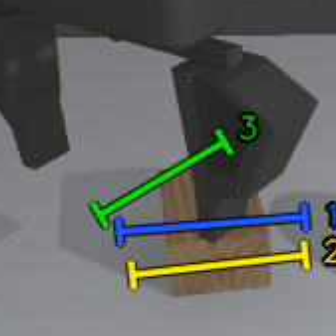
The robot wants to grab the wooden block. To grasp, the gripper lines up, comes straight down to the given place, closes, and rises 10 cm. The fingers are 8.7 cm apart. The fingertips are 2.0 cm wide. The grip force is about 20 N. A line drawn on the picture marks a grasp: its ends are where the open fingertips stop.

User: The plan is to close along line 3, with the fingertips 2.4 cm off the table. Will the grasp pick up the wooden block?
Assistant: No
